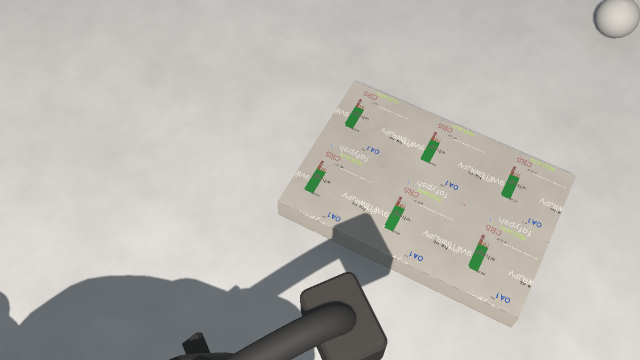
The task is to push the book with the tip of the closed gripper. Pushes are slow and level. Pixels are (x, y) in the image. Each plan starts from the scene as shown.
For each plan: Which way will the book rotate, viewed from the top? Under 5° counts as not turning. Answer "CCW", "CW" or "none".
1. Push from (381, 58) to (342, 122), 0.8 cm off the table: CCW
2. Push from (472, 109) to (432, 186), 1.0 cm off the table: none
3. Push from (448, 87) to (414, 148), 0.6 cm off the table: CCW
